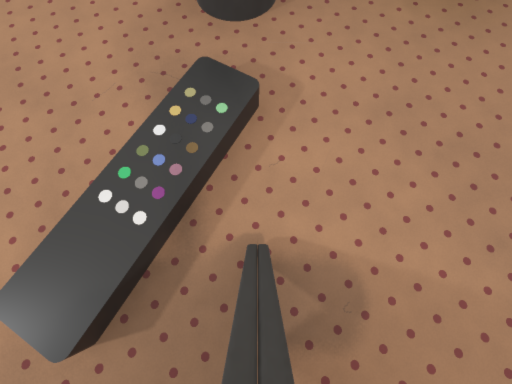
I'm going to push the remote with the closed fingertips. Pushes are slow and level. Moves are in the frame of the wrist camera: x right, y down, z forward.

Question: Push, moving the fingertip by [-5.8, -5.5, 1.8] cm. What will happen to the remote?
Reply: It slides, and turns counterclockwise by about 20° (seen from above).

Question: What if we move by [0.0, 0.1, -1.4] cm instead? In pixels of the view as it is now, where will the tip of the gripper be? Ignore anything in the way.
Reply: [257, 257]
